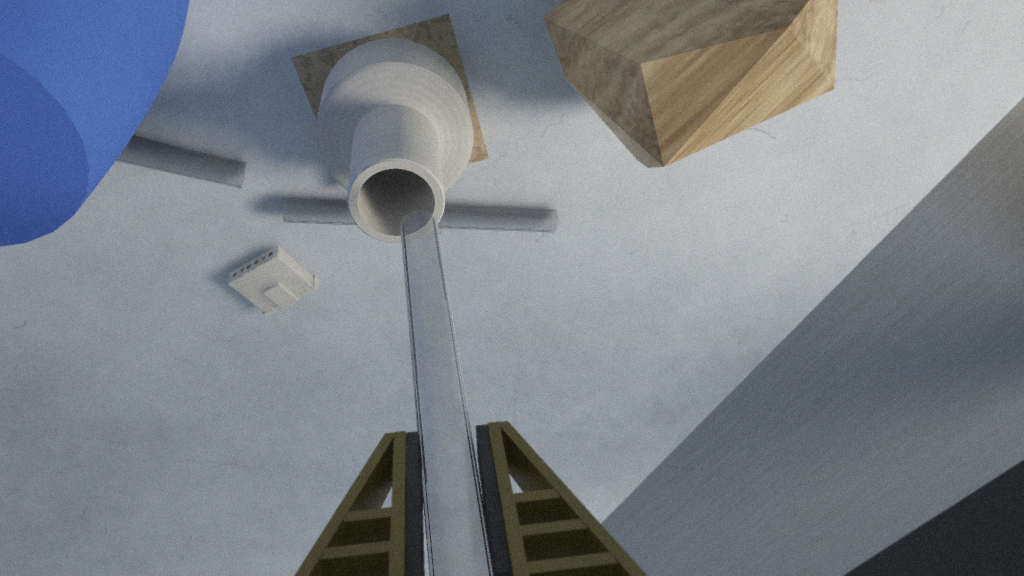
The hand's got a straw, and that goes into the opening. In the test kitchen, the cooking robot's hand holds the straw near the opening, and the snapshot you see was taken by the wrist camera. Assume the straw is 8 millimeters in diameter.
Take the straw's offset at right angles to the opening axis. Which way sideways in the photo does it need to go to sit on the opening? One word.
left
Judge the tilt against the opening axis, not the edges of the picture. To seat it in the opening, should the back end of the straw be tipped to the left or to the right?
left
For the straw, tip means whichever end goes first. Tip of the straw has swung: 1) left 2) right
1
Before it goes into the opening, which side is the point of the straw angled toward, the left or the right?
It's angled toward the left.
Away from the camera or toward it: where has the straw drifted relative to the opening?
Toward it
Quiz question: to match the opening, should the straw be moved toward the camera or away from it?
Away from it
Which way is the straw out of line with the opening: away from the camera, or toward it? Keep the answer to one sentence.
It is out of line toward the camera.
